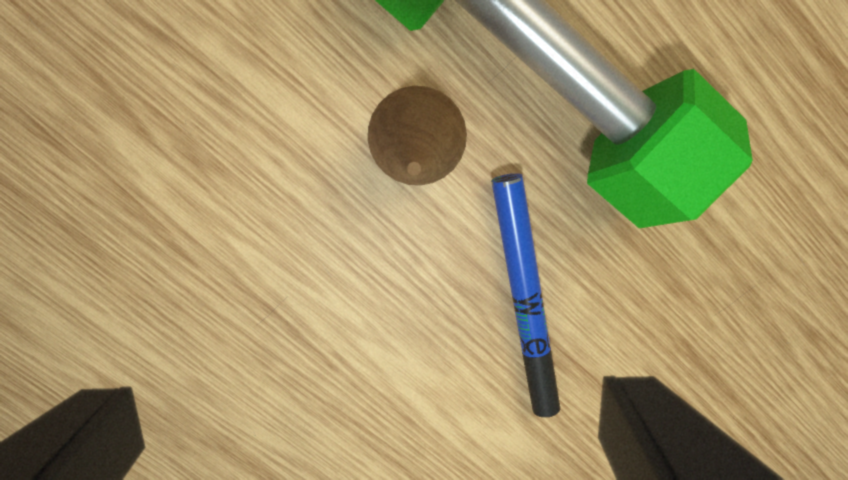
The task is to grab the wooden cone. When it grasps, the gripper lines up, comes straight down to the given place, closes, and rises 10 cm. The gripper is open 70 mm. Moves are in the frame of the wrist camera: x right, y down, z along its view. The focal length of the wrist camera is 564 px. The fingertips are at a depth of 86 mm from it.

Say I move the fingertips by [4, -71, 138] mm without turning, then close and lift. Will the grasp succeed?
No.

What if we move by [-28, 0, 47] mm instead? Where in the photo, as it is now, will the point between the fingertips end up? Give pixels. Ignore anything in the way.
[269, 351]
